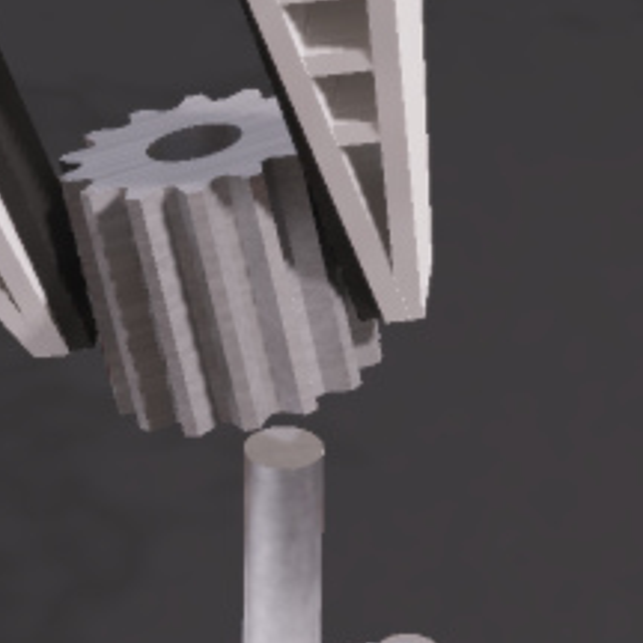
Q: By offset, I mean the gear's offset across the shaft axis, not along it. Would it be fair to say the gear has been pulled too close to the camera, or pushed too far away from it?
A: pulled
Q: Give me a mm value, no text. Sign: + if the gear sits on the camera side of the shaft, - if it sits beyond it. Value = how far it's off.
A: 4
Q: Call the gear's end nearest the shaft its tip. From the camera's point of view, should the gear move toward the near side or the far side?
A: Toward the far side.
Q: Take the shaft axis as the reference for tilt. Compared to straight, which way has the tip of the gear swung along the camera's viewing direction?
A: Toward the camera
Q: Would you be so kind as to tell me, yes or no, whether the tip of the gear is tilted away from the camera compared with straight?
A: No
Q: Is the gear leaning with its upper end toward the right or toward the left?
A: Its upper end is leaning toward the left.
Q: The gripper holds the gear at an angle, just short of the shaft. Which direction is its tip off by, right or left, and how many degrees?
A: Right, 13 degrees
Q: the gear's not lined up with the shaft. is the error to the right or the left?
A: to the left
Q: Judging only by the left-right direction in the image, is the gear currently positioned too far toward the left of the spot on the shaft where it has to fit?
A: Yes
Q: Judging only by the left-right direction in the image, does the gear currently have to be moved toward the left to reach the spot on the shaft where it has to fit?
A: No
